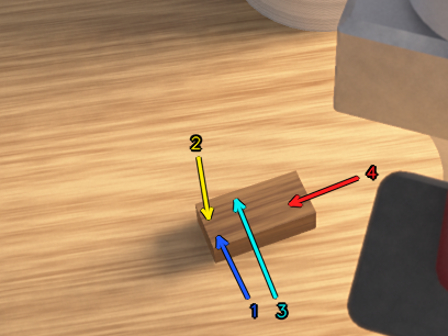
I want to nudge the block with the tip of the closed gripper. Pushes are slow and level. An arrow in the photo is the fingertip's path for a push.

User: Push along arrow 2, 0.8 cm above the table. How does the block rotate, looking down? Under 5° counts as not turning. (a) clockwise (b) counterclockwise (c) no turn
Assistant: b
